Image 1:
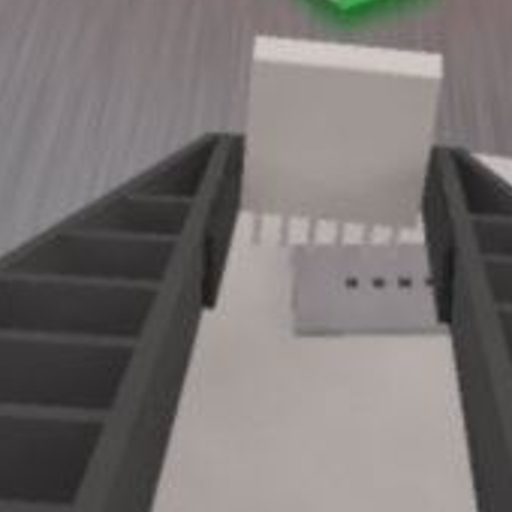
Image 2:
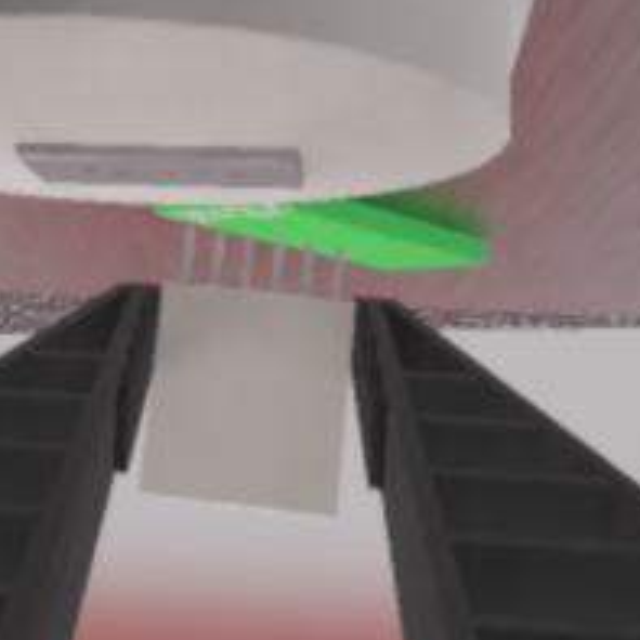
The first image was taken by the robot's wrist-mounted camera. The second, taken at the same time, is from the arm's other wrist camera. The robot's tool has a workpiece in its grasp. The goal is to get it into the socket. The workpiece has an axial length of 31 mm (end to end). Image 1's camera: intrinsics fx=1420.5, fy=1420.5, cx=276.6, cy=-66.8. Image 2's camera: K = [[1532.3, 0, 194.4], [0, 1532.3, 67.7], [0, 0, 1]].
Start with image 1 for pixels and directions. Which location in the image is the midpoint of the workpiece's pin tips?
x=323, y=250
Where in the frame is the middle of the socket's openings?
x=418, y=281
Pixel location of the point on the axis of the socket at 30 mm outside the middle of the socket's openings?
x=431, y=96
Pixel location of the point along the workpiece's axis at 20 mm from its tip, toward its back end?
x=338, y=127
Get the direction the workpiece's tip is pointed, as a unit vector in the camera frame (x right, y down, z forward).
[-0.07, 0.86, 0.51]
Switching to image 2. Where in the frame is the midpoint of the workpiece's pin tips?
x=265, y=237
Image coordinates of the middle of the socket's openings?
x=163, y=174
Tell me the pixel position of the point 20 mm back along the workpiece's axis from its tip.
x=247, y=410
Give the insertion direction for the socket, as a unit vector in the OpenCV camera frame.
[0.05, -0.96, 0.26]
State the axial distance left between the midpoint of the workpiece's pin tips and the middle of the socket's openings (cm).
0.76
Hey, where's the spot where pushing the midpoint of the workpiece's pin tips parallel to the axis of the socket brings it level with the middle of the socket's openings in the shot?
x=267, y=173
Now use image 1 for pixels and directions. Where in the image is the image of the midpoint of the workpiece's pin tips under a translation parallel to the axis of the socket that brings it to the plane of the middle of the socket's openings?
x=322, y=294
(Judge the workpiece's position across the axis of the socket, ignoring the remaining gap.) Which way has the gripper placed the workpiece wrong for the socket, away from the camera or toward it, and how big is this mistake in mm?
Toward the camera, 3.6 mm.
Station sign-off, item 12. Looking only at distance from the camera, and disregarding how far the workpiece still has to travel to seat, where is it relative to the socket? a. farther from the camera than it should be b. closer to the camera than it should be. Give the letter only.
b
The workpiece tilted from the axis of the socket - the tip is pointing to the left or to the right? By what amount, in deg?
4 degrees left
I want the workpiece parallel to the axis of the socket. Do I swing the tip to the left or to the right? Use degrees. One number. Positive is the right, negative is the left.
4
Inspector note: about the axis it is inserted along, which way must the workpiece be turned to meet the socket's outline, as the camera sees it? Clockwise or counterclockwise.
counterclockwise
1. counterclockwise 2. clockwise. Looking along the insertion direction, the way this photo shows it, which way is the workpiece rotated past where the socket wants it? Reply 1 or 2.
2
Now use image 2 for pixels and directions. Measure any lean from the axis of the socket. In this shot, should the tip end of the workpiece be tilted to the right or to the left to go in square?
It should be tilted to the left.
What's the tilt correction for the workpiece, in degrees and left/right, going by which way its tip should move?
4° left
